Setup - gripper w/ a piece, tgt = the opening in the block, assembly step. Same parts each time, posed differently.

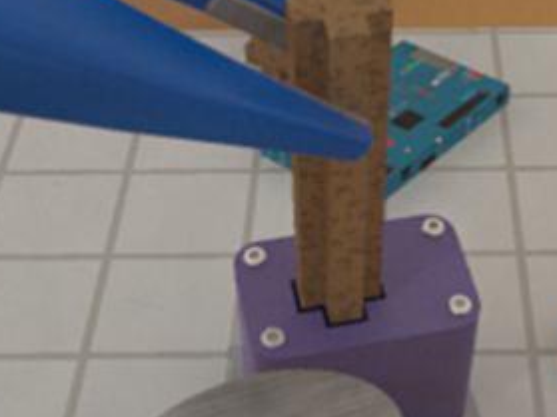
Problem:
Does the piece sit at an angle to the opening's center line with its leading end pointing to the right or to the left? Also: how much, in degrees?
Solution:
0.0 degrees

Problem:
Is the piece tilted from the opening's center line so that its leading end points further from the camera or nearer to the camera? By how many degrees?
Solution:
0.0 degrees

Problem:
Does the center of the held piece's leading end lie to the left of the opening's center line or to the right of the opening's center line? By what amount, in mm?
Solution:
0.0 mm
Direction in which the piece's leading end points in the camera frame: [-0.03, 0.62, 0.78]

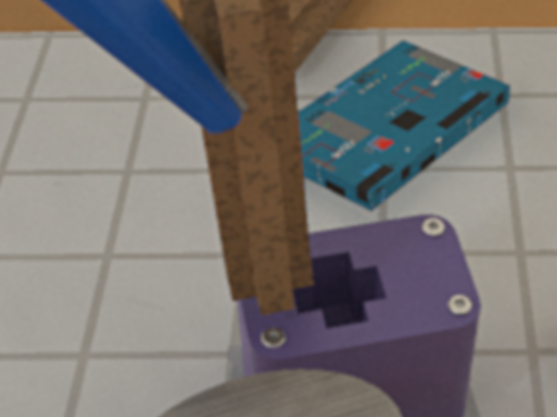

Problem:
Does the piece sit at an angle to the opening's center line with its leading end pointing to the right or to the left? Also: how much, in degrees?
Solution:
2.3 degrees right

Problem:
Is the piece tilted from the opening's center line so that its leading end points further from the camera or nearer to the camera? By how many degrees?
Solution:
0.3 degrees nearer

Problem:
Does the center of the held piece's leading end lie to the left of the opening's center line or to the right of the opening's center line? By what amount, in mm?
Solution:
15.9 mm left
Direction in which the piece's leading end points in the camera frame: [0.01, 0.62, 0.78]

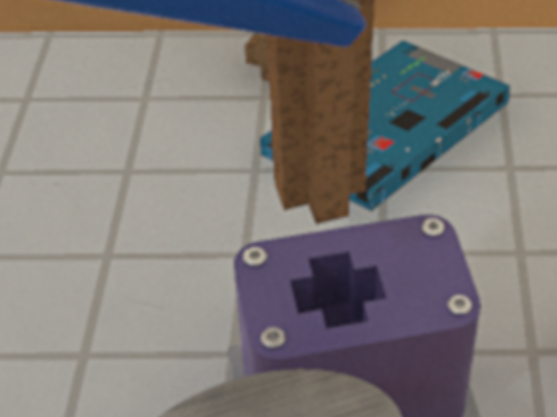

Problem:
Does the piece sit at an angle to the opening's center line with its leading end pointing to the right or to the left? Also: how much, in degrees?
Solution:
0.5 degrees left

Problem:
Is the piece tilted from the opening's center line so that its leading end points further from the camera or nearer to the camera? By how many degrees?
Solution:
5.4 degrees further

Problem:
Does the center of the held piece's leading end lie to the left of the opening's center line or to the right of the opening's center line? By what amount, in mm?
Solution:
4.1 mm left
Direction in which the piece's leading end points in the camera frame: [-0.04, 0.54, 0.84]

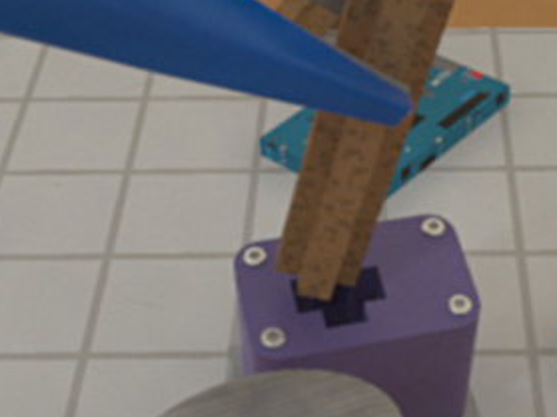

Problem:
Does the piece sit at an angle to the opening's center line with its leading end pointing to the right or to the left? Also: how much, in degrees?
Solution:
12.3 degrees left

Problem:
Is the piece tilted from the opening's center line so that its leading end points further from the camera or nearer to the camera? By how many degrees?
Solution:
3.4 degrees nearer

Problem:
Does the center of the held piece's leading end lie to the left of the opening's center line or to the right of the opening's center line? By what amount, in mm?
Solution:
5.2 mm left
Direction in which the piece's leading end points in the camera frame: [-0.24, 0.65, 0.72]

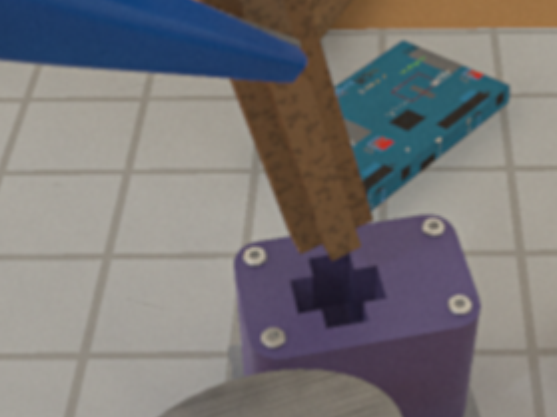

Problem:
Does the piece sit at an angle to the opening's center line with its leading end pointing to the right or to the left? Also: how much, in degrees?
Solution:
12.1 degrees right

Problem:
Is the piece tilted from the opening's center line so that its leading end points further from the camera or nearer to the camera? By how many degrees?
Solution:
0.6 degrees further

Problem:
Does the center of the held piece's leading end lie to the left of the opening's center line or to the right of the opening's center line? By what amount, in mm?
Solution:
1.7 mm left
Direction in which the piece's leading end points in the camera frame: [0.18, 0.60, 0.78]

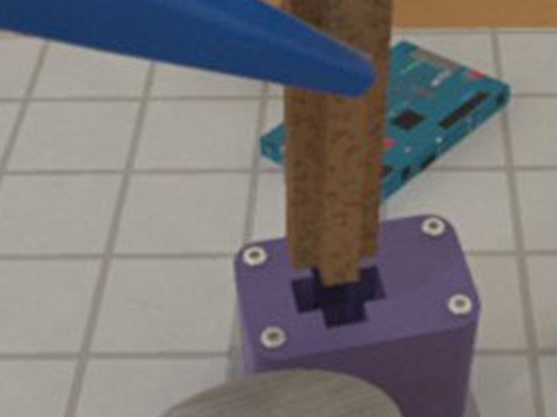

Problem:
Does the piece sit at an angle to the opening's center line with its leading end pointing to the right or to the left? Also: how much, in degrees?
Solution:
0.9 degrees left

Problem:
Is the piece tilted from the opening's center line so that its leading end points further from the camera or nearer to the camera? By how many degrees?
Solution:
0.7 degrees nearer

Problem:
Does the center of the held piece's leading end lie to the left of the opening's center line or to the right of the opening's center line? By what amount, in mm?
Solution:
1.6 mm left
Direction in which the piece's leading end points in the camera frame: [-0.05, 0.63, 0.78]

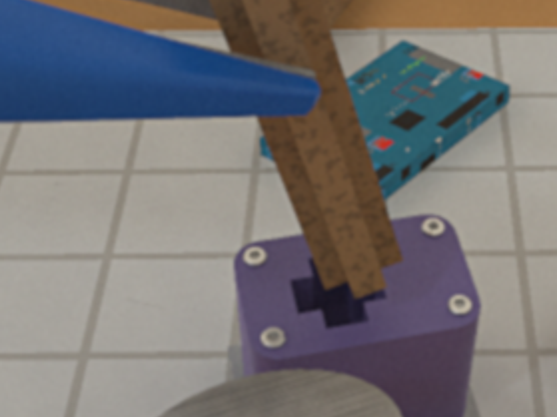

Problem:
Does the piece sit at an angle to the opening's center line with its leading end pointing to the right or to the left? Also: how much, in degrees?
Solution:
13.9 degrees right

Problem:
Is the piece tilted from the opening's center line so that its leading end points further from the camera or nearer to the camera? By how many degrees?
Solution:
1.6 degrees nearer

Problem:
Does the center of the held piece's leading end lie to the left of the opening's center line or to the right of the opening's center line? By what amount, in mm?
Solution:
5.1 mm right
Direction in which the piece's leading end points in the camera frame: [0.21, 0.63, 0.75]

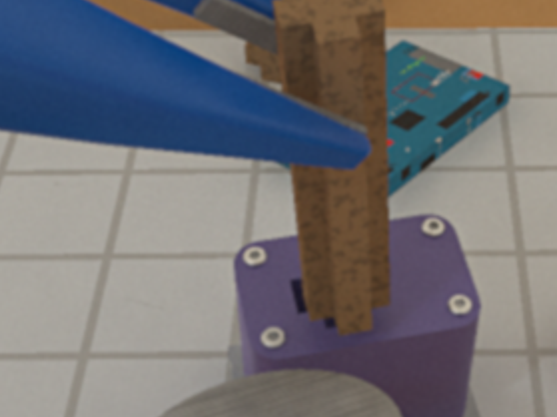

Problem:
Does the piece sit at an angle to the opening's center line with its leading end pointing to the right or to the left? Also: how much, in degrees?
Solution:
2.6 degrees right

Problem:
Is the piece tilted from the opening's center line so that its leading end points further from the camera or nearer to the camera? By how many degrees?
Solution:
0.2 degrees nearer

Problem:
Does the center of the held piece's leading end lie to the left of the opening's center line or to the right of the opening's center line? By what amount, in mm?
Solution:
2.1 mm right
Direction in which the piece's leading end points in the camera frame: [0.01, 0.62, 0.78]
